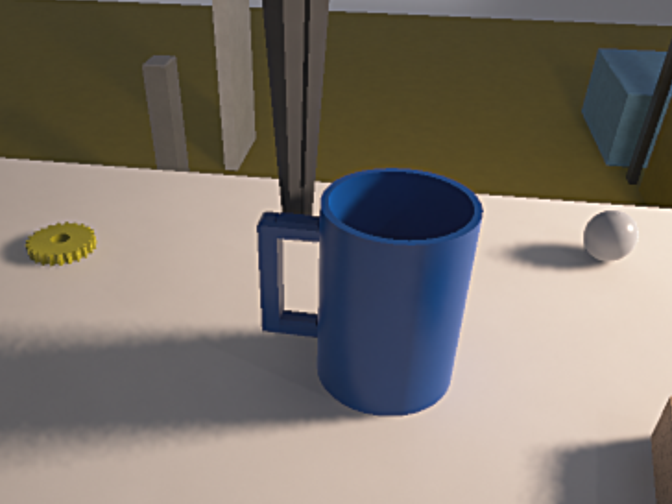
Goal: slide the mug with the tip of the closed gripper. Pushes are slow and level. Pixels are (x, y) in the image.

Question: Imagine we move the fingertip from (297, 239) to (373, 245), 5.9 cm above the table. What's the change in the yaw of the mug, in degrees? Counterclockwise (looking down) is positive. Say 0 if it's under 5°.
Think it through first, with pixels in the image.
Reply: In the image, it goes mostly right.
The center of mass is at (376, 301). Projected to the push's height, it's at (379, 269).
The push's line passes above the center of mass.
Pushing right, above the center of mass, turns it clockwise.
Answer: -17
